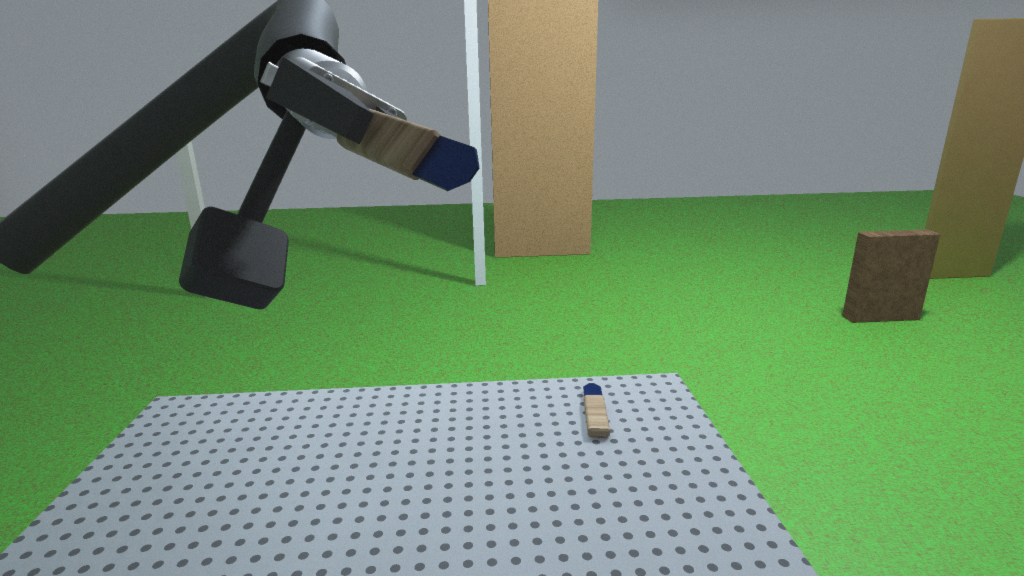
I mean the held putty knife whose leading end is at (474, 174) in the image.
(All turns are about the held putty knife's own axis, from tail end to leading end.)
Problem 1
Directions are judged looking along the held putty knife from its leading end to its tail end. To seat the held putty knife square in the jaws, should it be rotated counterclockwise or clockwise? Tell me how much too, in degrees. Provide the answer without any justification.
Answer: counterclockwise, 15°

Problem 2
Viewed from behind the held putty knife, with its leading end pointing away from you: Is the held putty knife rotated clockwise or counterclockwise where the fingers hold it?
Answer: counterclockwise

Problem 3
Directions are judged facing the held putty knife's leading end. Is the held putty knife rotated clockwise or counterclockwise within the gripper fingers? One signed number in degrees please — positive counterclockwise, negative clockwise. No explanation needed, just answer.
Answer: -15
